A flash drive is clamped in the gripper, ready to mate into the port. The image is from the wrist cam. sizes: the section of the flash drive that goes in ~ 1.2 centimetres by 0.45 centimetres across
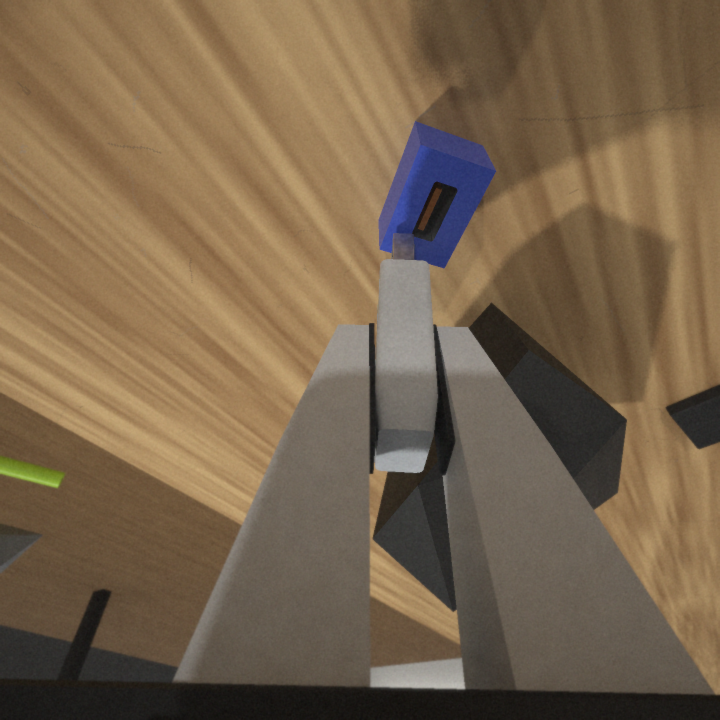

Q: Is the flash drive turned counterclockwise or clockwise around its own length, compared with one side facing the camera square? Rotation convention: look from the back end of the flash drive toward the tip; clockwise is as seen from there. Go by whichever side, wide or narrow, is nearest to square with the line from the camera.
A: clockwise
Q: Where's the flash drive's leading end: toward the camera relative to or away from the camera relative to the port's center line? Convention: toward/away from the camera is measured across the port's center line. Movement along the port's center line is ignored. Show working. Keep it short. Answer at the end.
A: Tip at (401, 255), port at (433, 213)
Gap along the axis ≈ 0.9 mm
Pushed straight in, it lands at (401, 252)
Its miss has a component of 32.5 px away from the camera
Scale that way ≈ 4.09 px/mm
Offset = 32.5 / 4.09 = 7.9 mm
Answer: away
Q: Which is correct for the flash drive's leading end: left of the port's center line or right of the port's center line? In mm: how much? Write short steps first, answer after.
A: Tip at (401, 255), port at (433, 213)
Gap along the axis ≈ 0.9 mm
Pushed straight in, it lands at (401, 252)
Its miss has a component of 38.4 px left
Scale that way ≈ 4.6 px/mm
Offset = 38.4 / 4.6 = 8.3 mm
Answer: 8.3 mm left
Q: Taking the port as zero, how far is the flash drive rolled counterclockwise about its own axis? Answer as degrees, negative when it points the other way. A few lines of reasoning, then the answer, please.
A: Across its tip, its midline runs from (391, 254) to (411, 255)
Matched to the port, that would run from (392, 252) to (410, 257)
So it's rolled about 17° counterclockwise
Answer: 17
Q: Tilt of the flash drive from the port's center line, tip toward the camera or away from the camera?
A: toward
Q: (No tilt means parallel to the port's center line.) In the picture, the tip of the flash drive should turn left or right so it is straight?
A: left
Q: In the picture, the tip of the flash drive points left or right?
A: right
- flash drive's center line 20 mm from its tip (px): (401, 319)
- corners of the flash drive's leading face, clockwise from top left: (393, 232), (414, 233), (408, 275), (389, 274)
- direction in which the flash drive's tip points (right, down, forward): [0.05, -0.79, 0.61]
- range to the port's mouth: 9.9 cm
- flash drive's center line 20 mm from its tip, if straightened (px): (406, 310)
